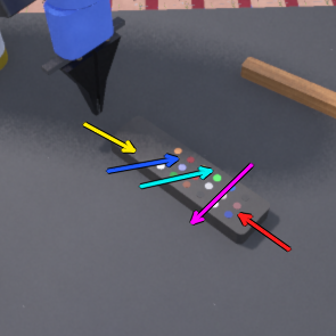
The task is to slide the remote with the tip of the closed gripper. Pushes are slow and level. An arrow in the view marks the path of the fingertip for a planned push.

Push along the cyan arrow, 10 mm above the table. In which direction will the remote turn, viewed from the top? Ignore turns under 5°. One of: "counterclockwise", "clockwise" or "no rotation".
no rotation
